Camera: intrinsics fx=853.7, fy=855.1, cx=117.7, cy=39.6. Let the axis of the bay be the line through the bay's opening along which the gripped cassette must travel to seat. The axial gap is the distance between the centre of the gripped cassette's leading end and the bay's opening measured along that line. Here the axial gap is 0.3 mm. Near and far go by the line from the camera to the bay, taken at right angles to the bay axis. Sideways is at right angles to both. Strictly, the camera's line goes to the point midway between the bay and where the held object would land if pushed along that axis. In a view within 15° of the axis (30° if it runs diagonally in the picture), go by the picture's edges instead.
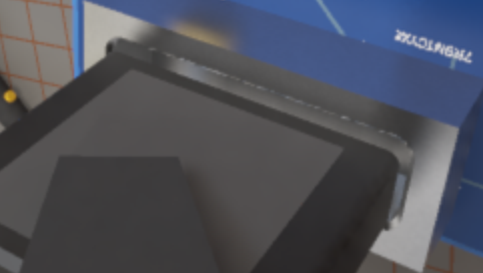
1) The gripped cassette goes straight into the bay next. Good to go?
Yes. It's lined up and straight, so push it straight in.
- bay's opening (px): (241, 128)
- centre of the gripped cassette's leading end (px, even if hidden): (241, 130)
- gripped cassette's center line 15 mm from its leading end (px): (198, 174)
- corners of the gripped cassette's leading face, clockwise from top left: (117, 53), (394, 154), (381, 217), (117, 110)
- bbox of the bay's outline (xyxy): [109, 37, 411, 231]
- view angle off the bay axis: 42.3°
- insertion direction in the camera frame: [0.57, -0.41, 0.71]
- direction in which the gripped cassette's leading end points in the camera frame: [0.57, -0.41, 0.71]
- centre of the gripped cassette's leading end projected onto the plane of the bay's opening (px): (241, 129)
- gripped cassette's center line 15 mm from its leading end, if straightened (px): (198, 174)
